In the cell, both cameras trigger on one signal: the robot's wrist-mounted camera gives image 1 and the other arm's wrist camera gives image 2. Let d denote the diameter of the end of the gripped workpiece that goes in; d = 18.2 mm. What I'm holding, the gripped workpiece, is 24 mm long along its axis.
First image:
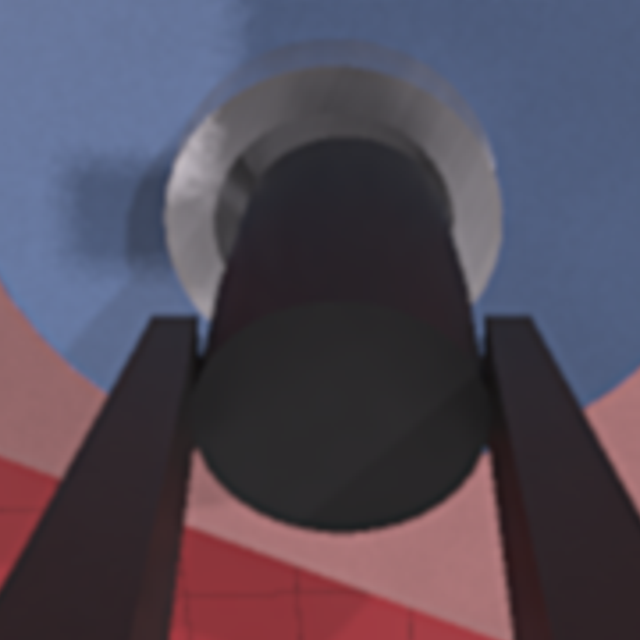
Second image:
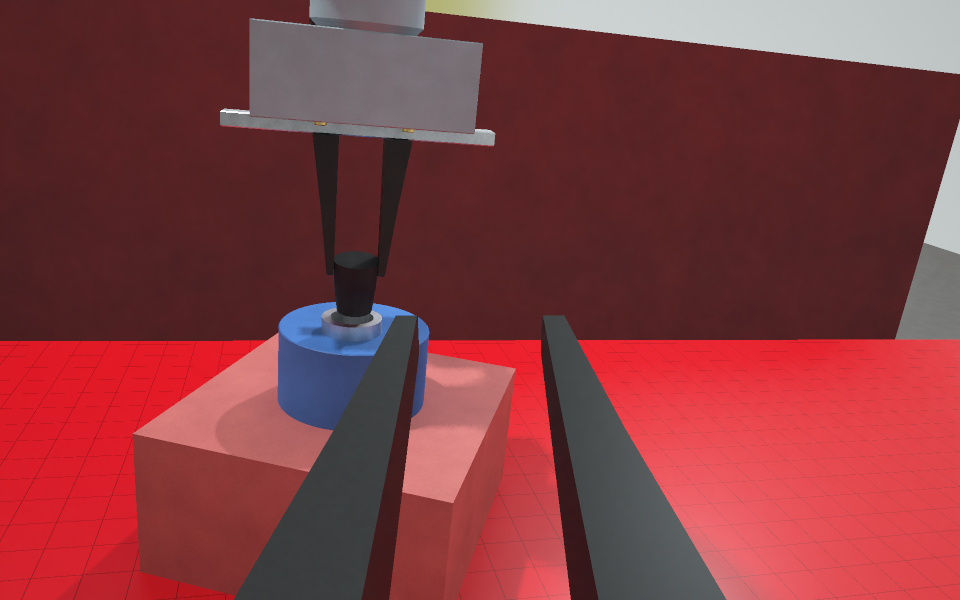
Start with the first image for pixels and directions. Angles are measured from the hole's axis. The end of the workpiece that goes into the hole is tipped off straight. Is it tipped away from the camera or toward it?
toward
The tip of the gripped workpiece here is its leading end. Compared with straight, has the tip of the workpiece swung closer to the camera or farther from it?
closer
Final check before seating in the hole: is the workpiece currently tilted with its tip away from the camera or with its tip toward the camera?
It is tilted with its tip 8° toward the camera.
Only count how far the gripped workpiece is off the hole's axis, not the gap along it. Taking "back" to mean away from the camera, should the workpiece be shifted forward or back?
back
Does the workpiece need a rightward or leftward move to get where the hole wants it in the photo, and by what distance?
Leftward, 0.9 mm
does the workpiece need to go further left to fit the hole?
yes
